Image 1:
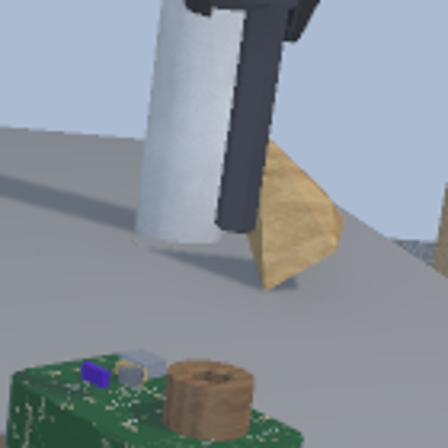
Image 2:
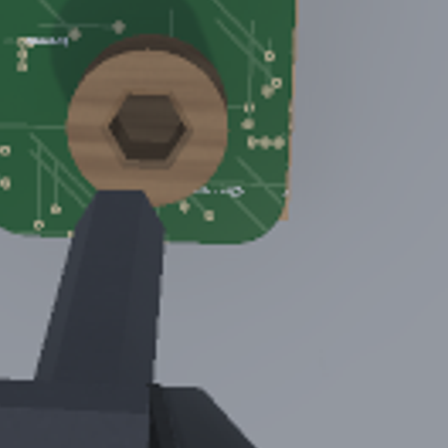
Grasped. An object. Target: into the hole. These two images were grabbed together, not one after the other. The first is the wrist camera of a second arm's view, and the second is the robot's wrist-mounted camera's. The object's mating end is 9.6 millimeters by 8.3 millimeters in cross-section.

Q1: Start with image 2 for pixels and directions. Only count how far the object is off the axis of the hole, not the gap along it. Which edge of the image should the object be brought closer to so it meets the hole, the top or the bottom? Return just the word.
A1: top

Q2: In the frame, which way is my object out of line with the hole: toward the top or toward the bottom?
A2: bottom

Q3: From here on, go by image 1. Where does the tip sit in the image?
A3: (234, 229)

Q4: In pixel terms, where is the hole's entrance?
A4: (211, 374)

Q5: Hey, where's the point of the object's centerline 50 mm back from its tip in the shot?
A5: (267, 7)

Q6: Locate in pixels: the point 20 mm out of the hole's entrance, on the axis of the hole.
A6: (222, 293)

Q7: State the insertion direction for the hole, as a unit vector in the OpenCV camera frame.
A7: [-0.12, 0.97, 0.23]

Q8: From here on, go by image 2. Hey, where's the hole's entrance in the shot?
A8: (146, 129)

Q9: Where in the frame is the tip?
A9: (120, 225)

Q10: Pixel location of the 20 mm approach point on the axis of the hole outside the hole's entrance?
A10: (139, 168)

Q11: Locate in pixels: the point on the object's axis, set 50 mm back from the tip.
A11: (84, 429)

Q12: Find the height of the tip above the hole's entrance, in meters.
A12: 0.0361 m

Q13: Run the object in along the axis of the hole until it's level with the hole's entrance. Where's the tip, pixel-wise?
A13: (137, 145)

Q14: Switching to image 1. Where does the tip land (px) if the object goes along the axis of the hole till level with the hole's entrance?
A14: (214, 378)
